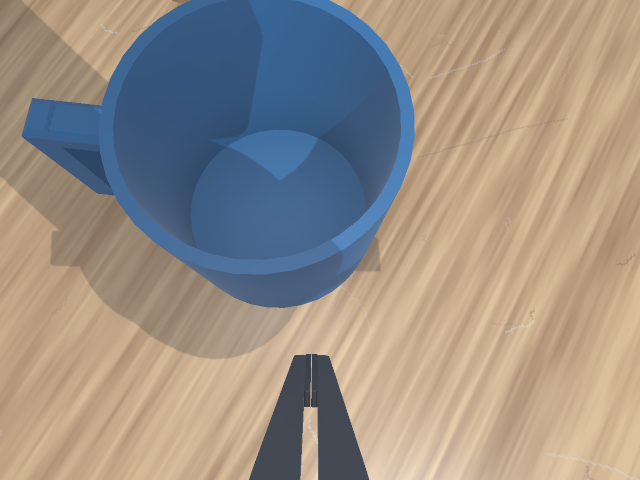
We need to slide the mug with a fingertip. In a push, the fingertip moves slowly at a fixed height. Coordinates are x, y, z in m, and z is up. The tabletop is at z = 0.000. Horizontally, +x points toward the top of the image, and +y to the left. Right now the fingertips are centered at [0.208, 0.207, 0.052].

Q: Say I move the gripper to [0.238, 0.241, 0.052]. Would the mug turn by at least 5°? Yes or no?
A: Yes
